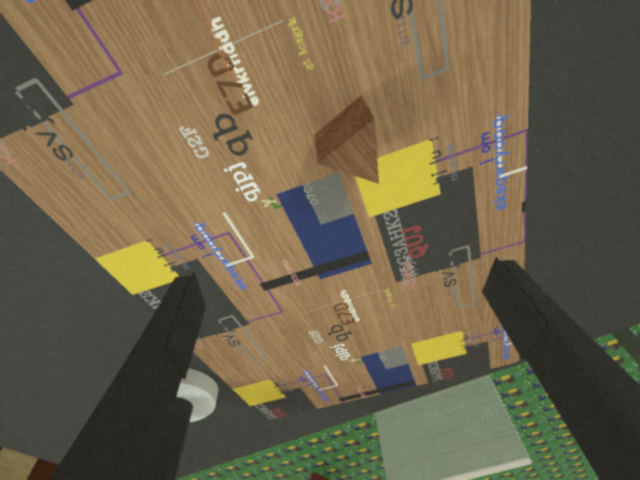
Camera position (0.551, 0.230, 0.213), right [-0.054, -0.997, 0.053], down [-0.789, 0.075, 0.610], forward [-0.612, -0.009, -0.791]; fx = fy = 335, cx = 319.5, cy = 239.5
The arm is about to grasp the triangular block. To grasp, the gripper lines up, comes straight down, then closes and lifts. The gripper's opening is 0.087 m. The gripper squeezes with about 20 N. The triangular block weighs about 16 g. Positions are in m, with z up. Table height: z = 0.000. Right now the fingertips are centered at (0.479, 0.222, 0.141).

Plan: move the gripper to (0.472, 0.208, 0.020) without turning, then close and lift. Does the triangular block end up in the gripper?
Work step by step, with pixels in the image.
Open fingertips: (273, 147) and (417, 142)
Their height above the table: 0.020 m
Way in: clear.
The fingers overlap it by 0.025 m from their tips.
Width at the pads: 0.033 m
Once gripped, the pads press on it about 5° from head-on.
Weight: about 16 g
Center of mass: (351, 141), 0.006 m horizontally from the middle of where it's gripped
The pads can hold that.
Answer: Yes

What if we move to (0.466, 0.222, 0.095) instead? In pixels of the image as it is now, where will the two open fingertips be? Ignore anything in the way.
(233, 231) and (433, 222)

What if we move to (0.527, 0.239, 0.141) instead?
(55, 136) and (464, 121)

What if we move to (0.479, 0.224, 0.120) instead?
(207, 246) and (454, 234)
